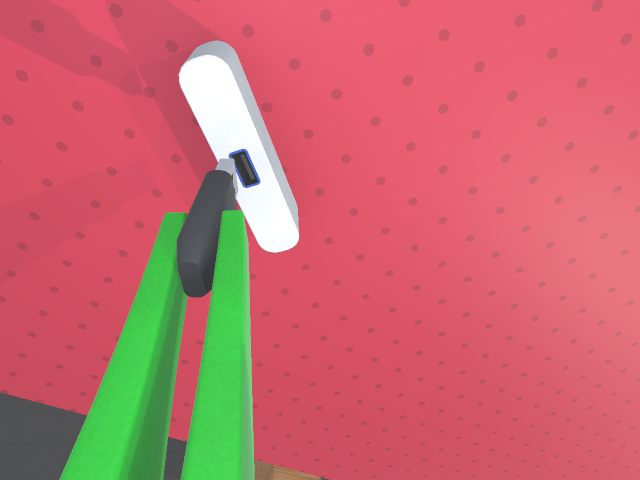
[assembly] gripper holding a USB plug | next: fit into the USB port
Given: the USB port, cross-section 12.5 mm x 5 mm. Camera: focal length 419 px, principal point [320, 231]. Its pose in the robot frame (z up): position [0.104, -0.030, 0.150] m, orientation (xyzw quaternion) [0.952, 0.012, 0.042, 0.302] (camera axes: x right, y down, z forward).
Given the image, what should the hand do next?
Swing the USB plug's tail end 3.8° to the right and 3.9° toward the viewer, pivoting on its tip. Turn it 17.0° anticlockwise, as seen from its tail end. Shift the USB plug 4.6 mm to the right and 0.9 mm away from the viewer. Then push it straight in.
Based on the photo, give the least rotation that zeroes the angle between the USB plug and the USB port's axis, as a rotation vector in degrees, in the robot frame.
[-3, 5, 0]
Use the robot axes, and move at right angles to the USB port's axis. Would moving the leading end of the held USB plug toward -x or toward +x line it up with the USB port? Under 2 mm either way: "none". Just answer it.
+x
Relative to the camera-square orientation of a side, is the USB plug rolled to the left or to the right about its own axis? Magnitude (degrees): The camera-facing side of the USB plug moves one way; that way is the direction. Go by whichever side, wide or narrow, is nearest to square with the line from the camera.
left, 23.7°
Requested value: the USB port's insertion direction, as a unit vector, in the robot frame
[0.00, 0.00, -1.00]
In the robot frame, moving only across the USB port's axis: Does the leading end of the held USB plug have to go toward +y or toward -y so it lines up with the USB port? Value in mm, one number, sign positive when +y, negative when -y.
-1.9
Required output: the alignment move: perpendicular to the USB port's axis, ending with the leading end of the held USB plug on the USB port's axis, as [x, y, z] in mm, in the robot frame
[4.2, -1.9, 0.0]
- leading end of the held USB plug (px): [229, 174]
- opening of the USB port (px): [245, 168]
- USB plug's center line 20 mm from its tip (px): [216, 211]
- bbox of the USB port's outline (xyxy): [230, 150, 258, 186]
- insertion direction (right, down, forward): [-0.07, -0.58, 0.81]
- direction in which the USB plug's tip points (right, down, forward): [0.01, -0.62, 0.79]
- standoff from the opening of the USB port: 8.0 mm
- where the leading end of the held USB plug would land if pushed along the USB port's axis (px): [231, 163]
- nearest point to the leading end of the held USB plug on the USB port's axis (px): [243, 180]
